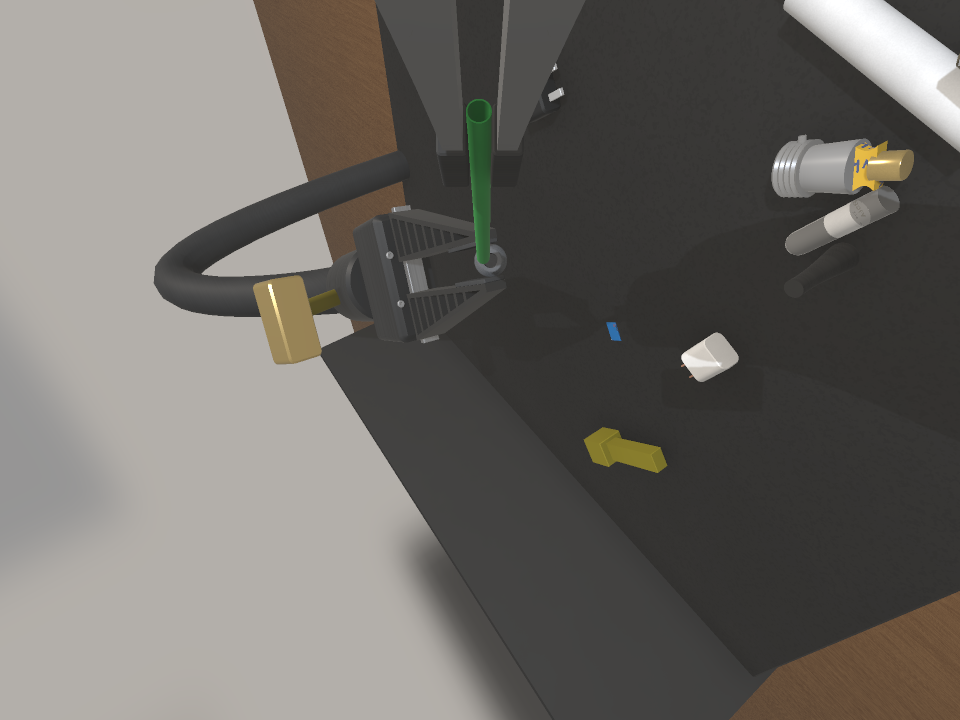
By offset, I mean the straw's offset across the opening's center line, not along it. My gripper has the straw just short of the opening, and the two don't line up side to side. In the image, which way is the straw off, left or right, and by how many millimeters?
Left, 3.4 mm

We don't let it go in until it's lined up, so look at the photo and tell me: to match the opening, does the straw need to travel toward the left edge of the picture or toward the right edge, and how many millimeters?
Toward the right edge, 3.4 mm

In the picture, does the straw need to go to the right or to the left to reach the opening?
It needs to go to the right.

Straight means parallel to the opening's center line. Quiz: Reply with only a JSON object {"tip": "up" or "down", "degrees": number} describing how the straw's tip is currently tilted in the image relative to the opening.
{"tip": "down", "degrees": 16}

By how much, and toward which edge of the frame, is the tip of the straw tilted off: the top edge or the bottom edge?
16° toward the bottom edge

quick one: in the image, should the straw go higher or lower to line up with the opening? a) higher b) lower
b
